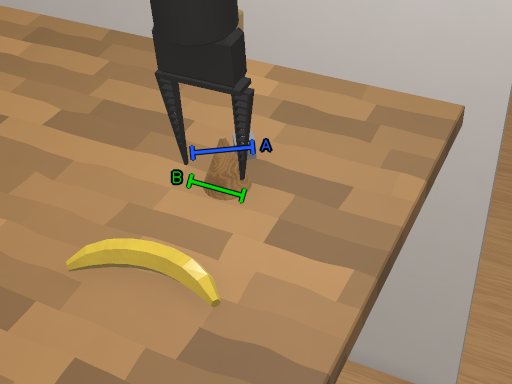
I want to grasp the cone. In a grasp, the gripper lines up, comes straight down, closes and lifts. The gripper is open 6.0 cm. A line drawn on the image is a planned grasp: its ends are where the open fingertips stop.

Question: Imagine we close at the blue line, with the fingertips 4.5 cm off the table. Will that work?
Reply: Yes
